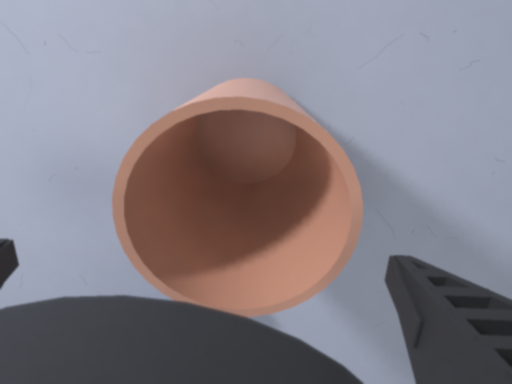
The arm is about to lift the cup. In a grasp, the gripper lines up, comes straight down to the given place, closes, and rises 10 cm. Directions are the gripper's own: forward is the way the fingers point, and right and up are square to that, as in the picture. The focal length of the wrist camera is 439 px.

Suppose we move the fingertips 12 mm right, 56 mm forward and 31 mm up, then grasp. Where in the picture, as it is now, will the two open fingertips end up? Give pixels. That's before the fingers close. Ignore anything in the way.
[122, 73] and [394, 85]

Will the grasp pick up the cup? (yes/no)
no

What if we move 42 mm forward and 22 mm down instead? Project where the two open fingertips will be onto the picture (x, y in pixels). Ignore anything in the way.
[91, 236] and [344, 246]

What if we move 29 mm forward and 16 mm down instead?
[74, 243] and [354, 254]

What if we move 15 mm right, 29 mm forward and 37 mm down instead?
[129, 297] and [390, 308]

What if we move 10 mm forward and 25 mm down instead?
[52, 307] and [362, 320]
